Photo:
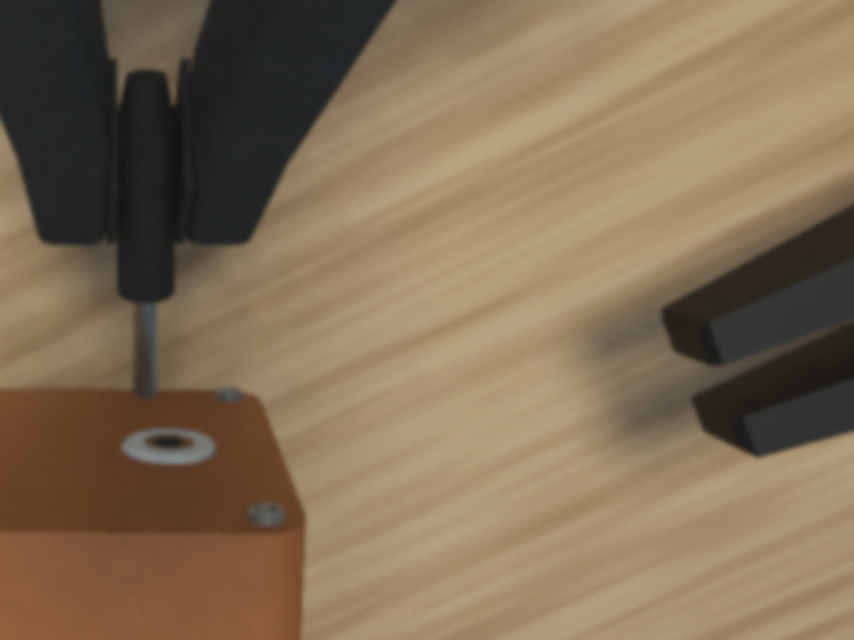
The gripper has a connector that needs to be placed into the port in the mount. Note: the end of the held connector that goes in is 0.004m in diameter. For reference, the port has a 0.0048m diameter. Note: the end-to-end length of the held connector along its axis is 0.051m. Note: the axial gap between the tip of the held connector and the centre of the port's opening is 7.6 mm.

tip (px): (145, 394)
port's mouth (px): (169, 441)
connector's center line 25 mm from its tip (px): (145, 247)
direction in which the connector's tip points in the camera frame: [0.02, 0.87, 0.49]
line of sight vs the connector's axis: 58°
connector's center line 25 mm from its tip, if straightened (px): (147, 233)
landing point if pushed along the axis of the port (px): (145, 441)
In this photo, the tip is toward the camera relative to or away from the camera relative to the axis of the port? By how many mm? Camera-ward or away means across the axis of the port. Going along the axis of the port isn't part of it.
0.1 mm away
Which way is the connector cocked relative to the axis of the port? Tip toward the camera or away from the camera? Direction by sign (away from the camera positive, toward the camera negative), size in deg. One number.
16
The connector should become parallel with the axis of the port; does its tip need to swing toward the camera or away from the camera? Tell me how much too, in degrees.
16° toward
